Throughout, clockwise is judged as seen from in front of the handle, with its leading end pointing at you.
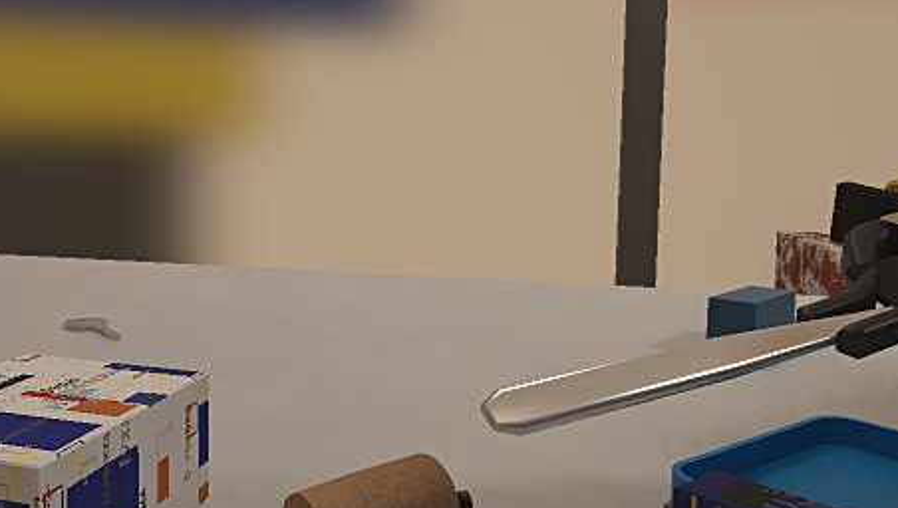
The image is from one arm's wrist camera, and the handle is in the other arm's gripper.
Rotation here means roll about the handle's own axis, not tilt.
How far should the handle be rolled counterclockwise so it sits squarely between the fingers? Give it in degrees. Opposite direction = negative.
23
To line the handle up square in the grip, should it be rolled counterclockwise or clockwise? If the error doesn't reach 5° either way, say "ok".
Counterclockwise
